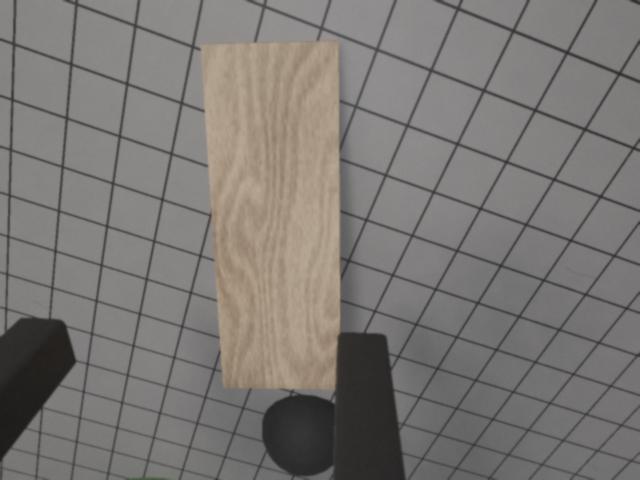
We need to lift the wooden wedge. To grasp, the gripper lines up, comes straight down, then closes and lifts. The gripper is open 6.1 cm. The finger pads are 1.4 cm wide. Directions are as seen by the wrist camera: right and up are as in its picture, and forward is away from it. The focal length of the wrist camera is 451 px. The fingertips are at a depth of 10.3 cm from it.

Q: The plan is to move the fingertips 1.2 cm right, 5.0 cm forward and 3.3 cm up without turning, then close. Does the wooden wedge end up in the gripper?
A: Yes
